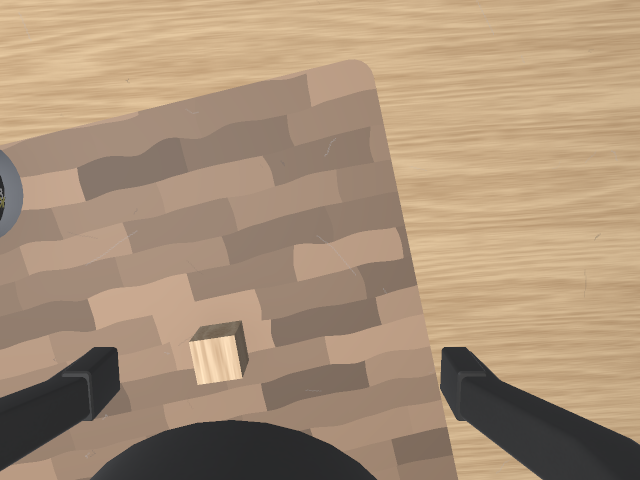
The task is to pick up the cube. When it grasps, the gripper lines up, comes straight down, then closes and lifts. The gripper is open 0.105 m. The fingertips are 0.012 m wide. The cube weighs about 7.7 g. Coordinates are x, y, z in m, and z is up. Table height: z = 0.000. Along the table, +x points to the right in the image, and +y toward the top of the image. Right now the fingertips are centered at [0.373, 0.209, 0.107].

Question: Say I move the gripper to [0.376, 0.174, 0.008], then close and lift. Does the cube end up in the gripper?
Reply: No.
